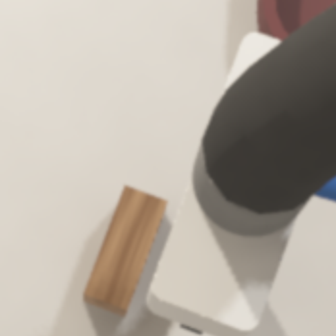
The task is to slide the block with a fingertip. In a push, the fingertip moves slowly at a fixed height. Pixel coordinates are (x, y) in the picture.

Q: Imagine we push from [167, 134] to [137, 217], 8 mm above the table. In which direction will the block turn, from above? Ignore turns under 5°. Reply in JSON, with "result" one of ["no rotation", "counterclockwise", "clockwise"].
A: {"result": "no rotation"}
